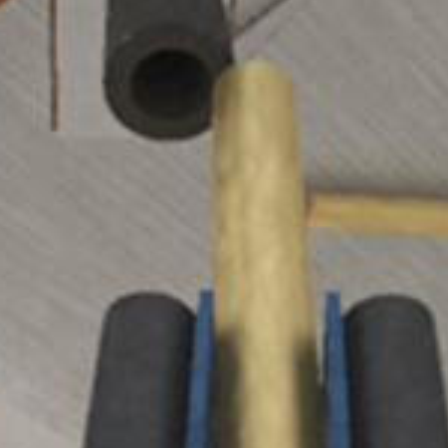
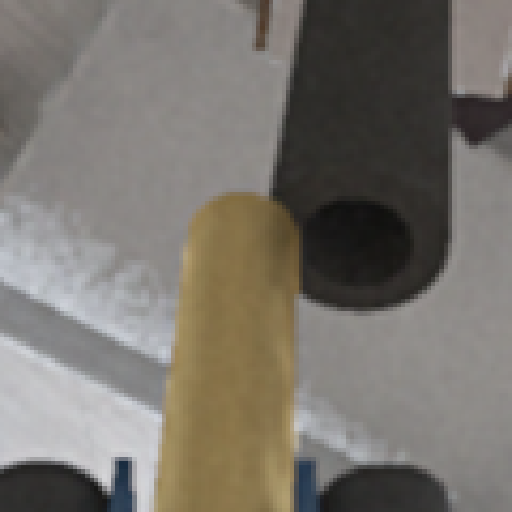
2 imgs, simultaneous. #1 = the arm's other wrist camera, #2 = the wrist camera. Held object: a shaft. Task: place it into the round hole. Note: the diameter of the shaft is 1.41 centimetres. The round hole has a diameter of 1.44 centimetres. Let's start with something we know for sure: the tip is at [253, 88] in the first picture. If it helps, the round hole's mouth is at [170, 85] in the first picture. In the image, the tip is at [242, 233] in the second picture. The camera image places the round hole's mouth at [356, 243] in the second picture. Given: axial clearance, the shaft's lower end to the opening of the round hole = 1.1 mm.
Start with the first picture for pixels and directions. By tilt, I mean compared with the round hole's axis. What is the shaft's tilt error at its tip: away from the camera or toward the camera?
The tip is off by 7° toward the camera.
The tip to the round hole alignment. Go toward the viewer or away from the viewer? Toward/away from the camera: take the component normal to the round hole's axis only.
toward
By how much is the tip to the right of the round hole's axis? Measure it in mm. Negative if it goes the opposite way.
14
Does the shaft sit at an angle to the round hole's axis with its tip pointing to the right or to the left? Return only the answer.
right
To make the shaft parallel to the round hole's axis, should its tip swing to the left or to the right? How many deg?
left, 5°
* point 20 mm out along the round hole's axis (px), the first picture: [175, 145]
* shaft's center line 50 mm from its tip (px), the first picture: [262, 299]
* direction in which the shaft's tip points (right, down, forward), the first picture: [-0.05, -0.68, 0.73]
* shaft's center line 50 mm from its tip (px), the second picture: [224, 490]
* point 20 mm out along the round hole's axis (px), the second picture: [346, 348]
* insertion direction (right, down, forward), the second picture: [0.11, -0.67, 0.73]
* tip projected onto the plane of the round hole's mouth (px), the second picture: [243, 228]
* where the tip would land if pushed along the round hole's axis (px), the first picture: [252, 85]
